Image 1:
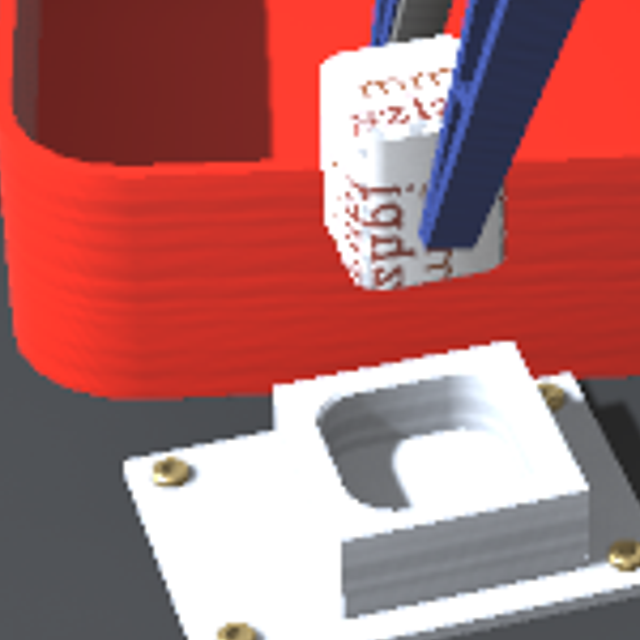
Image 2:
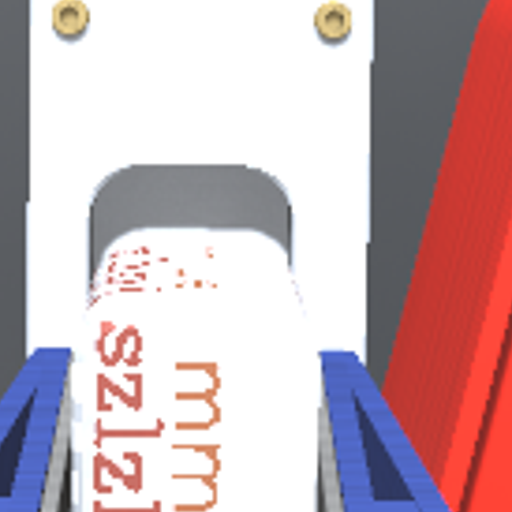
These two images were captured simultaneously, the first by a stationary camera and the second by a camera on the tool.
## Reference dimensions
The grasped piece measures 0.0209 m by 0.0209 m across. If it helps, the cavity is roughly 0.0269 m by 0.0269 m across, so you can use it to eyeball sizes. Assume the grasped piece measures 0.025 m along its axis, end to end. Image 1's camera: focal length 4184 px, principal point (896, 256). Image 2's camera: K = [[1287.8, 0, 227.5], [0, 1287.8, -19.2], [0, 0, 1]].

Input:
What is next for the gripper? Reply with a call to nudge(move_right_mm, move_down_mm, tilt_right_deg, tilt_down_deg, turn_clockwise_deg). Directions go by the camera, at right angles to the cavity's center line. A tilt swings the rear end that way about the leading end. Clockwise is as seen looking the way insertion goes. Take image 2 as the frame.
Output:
nudge(-0.3, 1.3, -1, 0, 0)
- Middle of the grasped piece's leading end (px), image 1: (415, 241)
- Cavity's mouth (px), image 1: (429, 437)
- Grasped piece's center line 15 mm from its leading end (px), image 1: (412, 148)
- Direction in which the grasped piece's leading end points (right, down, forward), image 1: [-0.05, 0.81, 0.59]
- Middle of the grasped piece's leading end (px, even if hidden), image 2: (192, 344)
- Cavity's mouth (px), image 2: (190, 271)
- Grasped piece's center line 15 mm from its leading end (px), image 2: (194, 396)
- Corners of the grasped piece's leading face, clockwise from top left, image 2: (102, 253), (286, 254), (282, 435), (99, 434)
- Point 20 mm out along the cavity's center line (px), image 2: (190, 317)
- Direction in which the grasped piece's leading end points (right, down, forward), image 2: [-0.04, -0.04, 1.00]
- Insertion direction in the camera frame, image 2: [-0.03, -0.04, 1.00]
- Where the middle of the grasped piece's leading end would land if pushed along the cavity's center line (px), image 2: (192, 261)
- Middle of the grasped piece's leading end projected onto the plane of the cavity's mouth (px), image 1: (419, 438)
